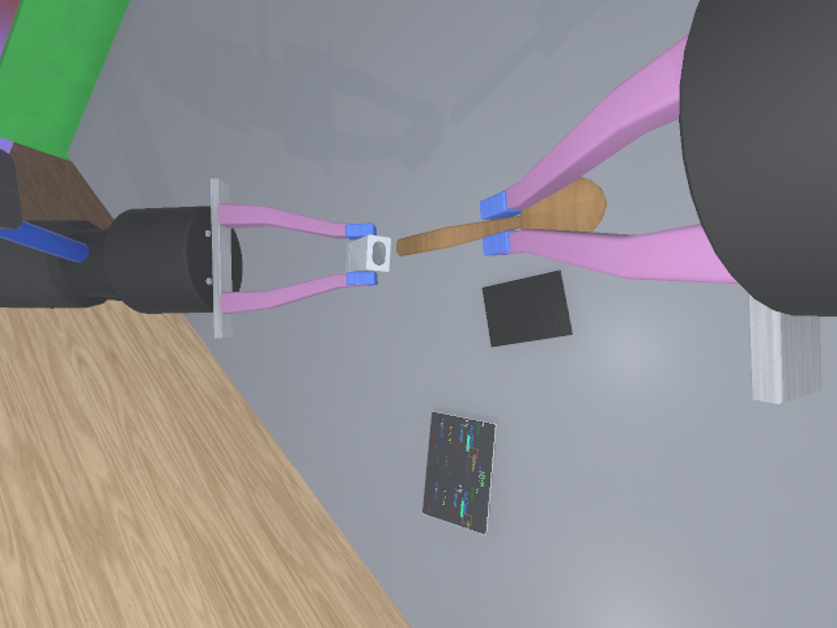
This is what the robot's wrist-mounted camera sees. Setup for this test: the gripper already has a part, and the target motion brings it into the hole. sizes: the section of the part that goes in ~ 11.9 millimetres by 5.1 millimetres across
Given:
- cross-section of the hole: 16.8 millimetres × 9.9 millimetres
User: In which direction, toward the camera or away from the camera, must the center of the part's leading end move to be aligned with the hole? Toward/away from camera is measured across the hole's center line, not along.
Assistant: Toward
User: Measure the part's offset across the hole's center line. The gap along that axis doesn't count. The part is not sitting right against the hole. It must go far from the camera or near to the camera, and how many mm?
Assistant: Near to the camera, by 12 mm.
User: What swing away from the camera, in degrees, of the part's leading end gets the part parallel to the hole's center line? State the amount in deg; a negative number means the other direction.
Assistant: +3
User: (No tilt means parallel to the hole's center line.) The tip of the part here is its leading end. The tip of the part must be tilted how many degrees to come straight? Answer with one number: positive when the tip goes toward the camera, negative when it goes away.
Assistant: -3°
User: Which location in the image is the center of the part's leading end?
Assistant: (398,248)
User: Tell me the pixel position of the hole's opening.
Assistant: (379,253)
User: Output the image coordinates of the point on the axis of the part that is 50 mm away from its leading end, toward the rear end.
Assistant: (438,239)
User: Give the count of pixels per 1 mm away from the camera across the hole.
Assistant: 1.3
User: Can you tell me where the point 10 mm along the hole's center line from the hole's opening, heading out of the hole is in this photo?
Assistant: (384,251)
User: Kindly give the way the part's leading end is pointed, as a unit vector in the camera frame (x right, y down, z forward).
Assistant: [-0.52, -0.04, 0.85]
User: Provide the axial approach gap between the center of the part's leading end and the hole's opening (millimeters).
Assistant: 7 mm
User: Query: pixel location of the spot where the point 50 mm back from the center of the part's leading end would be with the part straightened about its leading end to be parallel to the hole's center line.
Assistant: (434,238)
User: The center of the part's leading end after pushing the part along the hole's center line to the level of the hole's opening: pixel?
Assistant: (393,249)
